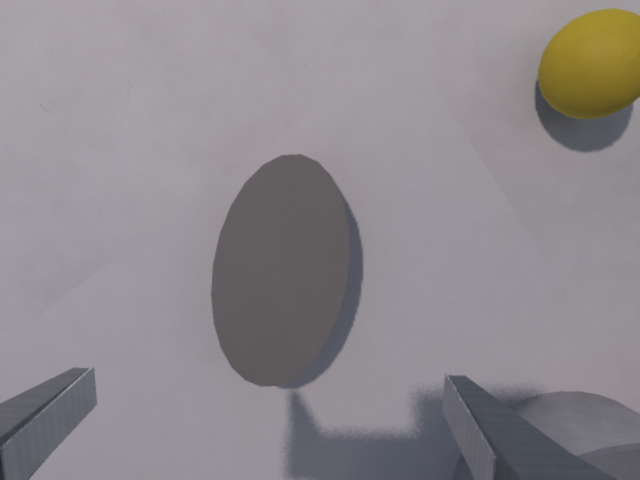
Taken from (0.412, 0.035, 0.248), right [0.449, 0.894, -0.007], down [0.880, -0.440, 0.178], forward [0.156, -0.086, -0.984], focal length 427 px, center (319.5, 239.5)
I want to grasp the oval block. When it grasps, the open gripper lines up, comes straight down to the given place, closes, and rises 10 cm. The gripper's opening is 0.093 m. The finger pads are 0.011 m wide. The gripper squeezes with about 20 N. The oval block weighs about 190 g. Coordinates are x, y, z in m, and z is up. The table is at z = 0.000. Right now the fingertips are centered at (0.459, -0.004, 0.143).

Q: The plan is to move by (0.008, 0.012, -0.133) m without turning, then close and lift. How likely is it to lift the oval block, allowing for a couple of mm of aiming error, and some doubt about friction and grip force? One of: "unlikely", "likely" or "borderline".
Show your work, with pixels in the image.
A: Open fingertips: (242, 270) and (404, 273)
Their height above the table: 0.010 m
Way in: a finger hits the oval block at (234, 288).
Answer: unlikely
